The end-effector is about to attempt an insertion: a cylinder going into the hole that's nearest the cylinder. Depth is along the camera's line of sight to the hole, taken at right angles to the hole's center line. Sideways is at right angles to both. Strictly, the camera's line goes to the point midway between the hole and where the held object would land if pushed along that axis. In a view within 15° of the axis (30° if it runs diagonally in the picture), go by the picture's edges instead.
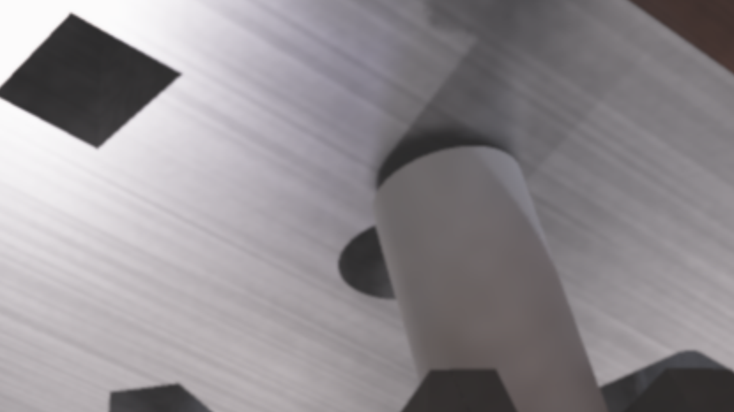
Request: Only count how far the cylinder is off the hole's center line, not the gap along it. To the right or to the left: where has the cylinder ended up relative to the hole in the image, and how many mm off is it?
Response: To the right, 2.8 mm

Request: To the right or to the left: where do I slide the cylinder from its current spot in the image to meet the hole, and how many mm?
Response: To the left, 2.8 mm

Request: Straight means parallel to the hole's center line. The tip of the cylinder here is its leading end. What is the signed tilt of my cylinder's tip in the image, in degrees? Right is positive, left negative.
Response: -7°

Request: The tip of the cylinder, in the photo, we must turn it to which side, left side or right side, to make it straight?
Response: right

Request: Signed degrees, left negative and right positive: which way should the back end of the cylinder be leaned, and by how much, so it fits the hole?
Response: -7°

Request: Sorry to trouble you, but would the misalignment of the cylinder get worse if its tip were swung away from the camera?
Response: No

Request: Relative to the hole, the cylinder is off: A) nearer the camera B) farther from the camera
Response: A

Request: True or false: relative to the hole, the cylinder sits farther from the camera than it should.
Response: False

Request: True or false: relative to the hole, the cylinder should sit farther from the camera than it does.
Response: True
